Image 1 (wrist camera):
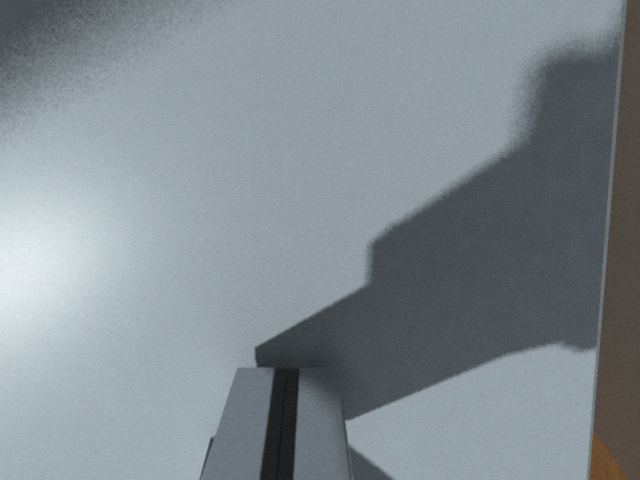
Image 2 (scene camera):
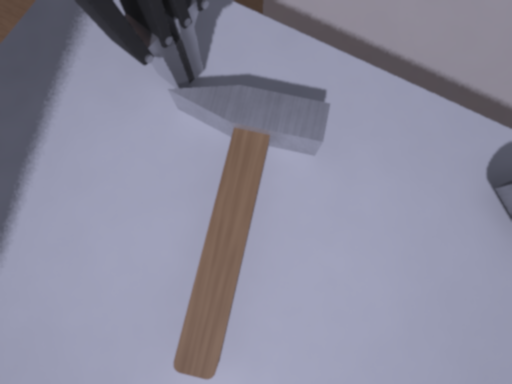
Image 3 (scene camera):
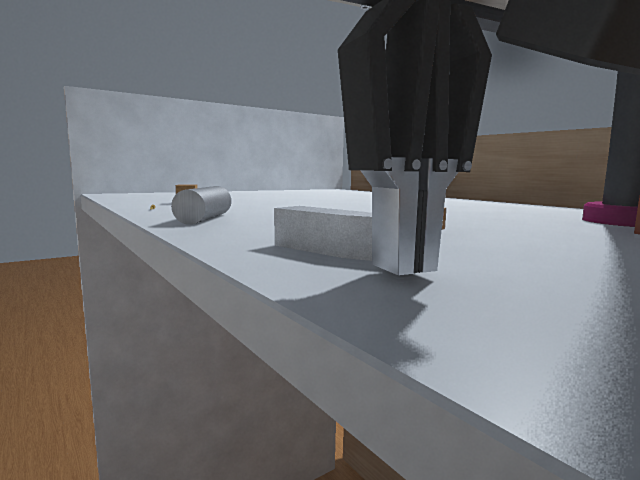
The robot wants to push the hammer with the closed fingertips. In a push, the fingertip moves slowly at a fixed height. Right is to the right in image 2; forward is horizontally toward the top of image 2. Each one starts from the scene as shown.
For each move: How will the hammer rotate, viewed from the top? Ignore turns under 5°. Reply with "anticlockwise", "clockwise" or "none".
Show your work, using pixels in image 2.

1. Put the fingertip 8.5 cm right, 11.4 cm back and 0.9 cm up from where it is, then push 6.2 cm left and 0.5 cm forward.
Center of mass: (258, 128)
Path: (305, 228) to (205, 219)
Looking along the push, its line passes 6.4 cm left of the center of mass.
Pushing on the left turns it clockwise.
Answer: clockwise

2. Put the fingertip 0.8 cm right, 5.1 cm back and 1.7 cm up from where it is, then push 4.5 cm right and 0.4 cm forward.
Center of mass: (258, 128)
Path: (182, 127) to (253, 122)
The line of the push goes through the center of mass.
The fingertip meets that side 56° from head-on, so it slides along it, and the force ends up left of the center of mass.
That turns it clockwise.
Answer: clockwise

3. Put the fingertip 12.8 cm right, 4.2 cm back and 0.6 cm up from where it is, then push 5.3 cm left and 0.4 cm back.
Center of mass: (258, 128)
Path: (364, 122) to (286, 128)
Looking along the push, its line passes 0.1 cm left of the center of mass.
That leaves almost no lever to turn it.
Answer: none
